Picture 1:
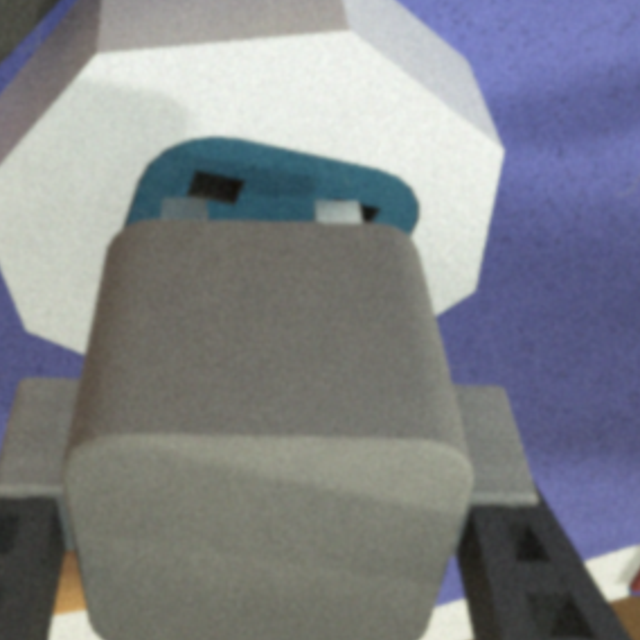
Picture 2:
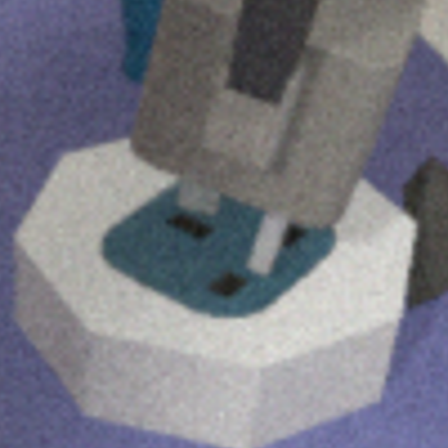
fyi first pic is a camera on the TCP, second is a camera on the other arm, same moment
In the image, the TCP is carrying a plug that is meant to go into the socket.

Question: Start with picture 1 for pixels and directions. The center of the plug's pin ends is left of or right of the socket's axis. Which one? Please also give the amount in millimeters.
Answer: 1.1 mm left
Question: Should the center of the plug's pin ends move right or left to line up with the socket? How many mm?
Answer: 1.1 mm right
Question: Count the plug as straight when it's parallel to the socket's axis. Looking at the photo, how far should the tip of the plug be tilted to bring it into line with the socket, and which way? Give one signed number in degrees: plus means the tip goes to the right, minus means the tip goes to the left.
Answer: -3°
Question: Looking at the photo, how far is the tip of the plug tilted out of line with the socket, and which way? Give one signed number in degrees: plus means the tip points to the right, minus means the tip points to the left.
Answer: 3°
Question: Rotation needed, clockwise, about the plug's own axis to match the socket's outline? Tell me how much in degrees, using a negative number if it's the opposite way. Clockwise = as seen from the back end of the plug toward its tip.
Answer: 17
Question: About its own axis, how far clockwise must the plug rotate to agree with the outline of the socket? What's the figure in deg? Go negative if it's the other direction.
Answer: 17
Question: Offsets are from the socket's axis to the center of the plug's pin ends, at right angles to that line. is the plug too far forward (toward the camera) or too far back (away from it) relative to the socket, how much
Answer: too far forward, 1.6 mm
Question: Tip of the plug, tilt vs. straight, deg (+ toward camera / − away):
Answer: -9°
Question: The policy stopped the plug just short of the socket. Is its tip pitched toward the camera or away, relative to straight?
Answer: Its tip is pitched away from the camera.
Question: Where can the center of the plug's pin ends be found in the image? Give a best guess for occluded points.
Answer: [258, 258]
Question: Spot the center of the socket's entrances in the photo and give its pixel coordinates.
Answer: [263, 243]
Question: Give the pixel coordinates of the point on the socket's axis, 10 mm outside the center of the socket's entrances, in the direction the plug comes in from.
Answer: [269, 292]
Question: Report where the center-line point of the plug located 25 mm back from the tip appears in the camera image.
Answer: [260, 381]
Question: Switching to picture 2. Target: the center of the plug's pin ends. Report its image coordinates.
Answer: [231, 220]
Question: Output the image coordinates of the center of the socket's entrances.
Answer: [220, 240]
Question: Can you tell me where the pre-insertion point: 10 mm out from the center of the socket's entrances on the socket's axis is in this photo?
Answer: [224, 199]
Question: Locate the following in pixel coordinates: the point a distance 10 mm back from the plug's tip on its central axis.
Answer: [244, 179]
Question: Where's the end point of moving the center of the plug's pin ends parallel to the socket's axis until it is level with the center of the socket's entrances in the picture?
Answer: [229, 238]
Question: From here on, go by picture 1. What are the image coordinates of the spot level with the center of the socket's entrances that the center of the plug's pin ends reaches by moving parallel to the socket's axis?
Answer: [256, 236]
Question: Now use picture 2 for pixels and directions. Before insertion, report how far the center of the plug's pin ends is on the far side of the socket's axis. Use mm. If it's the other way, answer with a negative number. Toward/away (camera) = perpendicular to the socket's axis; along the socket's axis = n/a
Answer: 0.9
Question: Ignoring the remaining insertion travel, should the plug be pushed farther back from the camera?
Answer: No.
